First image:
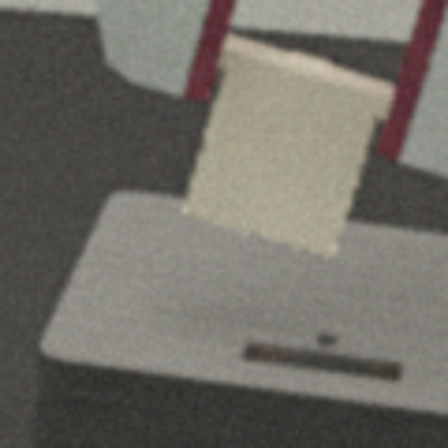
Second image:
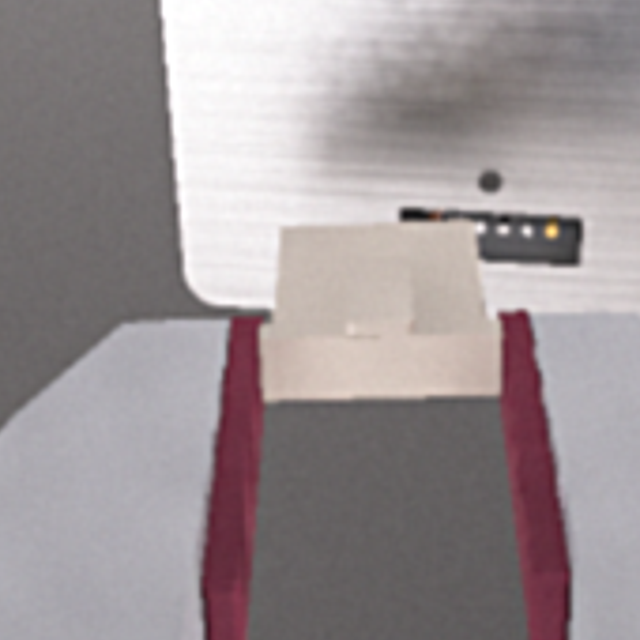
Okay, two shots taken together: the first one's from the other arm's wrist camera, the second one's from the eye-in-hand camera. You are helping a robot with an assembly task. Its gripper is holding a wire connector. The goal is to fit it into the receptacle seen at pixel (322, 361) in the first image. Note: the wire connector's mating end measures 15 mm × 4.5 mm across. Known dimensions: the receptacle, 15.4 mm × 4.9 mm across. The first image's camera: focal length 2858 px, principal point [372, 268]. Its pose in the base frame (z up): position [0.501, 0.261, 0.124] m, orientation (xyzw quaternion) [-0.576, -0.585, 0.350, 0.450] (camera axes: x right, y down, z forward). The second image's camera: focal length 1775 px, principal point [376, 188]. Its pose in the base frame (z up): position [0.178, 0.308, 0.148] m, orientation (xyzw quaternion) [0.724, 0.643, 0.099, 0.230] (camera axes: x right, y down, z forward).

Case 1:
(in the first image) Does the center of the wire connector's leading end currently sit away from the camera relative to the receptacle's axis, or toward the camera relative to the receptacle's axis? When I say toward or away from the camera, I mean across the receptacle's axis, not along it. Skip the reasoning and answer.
Away
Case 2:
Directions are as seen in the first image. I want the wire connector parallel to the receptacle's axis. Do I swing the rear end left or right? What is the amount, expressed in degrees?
10° left
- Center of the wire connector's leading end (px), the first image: [259, 230]
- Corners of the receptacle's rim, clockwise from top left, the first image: [245, 341], [402, 363], [400, 382], [240, 360]
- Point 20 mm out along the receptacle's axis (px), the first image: [347, 165]
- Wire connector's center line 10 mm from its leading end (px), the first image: [288, 135]
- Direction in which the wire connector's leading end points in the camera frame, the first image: [-0.29, 0.90, 0.34]
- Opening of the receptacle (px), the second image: [489, 237]
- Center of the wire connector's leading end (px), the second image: [377, 246]
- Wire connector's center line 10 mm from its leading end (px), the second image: [379, 313]
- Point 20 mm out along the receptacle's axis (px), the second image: [463, 369]
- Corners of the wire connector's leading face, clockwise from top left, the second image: [278, 223], [474, 218], [473, 269], [281, 274]
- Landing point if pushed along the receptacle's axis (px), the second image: [396, 183]
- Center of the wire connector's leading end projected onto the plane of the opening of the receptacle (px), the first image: [247, 332]
